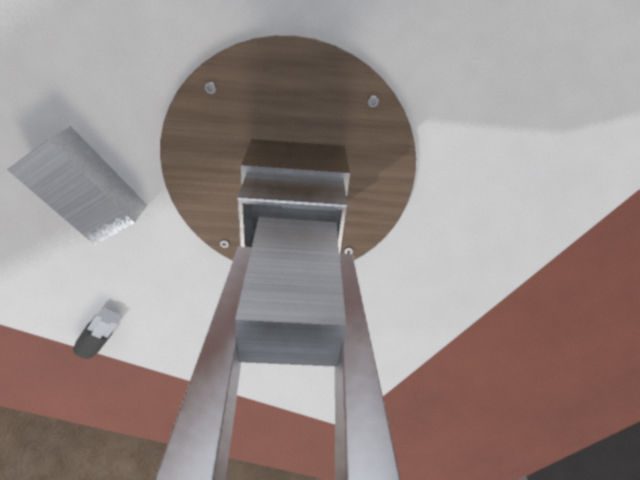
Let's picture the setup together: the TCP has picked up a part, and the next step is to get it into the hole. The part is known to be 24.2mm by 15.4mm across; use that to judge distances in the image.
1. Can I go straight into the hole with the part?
Yes. It's lined up and straight, so guide it straight in.
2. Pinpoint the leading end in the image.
(296, 239)
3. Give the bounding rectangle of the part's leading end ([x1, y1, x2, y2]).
[258, 216, 336, 260]
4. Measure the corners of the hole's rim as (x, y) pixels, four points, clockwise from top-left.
(242, 203), (342, 209), (335, 264), (245, 259)
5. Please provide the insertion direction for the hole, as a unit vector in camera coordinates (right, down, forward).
[-0.01, -0.59, 0.80]
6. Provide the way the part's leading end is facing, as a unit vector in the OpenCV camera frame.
[-0.01, -0.59, 0.80]
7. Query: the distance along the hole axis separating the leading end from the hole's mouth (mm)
1.9 mm
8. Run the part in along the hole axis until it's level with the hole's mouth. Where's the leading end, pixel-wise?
(296, 236)
